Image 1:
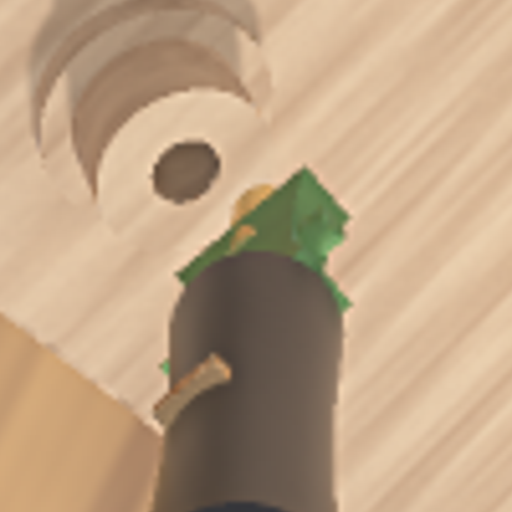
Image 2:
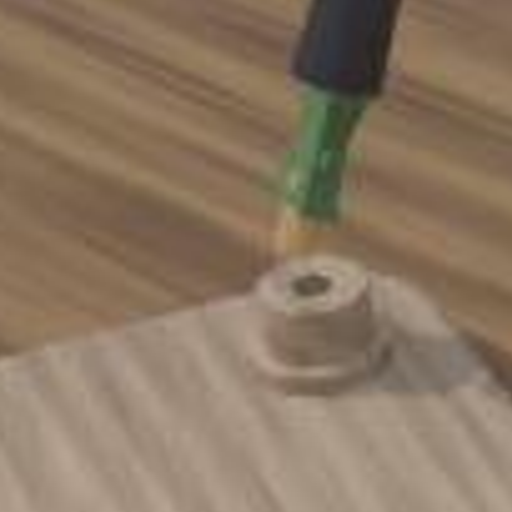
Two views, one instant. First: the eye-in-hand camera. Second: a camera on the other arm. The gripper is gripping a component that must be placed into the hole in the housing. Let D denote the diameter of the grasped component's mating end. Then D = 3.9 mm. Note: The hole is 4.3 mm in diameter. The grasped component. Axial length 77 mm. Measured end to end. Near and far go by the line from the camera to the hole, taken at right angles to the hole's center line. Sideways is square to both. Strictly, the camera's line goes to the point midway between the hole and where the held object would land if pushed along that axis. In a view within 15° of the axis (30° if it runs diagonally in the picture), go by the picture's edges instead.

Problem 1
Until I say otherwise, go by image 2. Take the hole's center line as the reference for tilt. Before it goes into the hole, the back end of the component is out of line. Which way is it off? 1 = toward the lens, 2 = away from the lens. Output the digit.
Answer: 2
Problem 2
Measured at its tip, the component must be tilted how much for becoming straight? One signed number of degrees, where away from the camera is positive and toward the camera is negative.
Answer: +11°
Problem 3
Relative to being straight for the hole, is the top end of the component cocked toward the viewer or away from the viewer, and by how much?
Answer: Away from the viewer, 11°
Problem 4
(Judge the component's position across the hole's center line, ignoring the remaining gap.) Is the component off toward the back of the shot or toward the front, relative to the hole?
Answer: Toward the front
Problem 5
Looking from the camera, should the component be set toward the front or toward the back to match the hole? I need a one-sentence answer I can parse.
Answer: It should be set toward the back.
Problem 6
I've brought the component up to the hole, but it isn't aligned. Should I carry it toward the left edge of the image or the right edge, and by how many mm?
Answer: The right edge, 1.6 mm
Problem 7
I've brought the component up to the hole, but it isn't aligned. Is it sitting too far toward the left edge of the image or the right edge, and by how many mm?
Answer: The left edge, 1.6 mm
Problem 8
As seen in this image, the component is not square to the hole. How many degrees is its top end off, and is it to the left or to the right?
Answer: 21 degrees, to the right
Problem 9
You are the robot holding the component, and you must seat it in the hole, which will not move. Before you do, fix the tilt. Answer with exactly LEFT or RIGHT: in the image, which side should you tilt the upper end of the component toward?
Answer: LEFT
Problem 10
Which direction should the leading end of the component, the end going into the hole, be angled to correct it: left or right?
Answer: right
